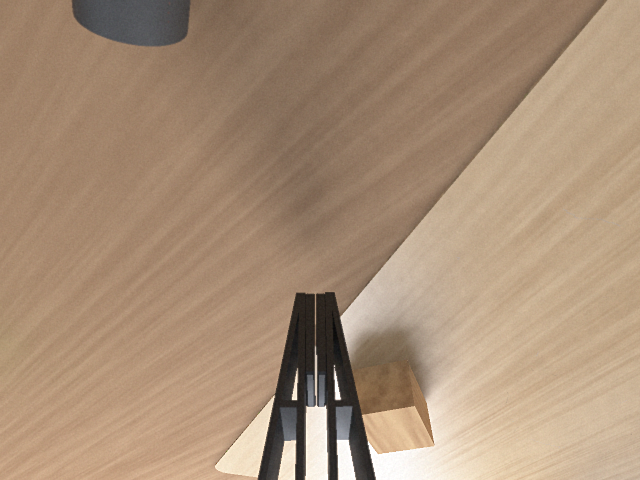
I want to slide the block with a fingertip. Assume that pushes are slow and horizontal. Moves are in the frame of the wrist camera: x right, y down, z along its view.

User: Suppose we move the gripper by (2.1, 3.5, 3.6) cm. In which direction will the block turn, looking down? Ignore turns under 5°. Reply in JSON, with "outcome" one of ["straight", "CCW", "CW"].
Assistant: {"outcome": "straight"}

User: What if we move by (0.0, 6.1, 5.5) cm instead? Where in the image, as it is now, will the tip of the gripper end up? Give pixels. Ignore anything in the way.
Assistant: (316, 451)

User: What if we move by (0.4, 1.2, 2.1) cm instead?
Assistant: (329, 340)
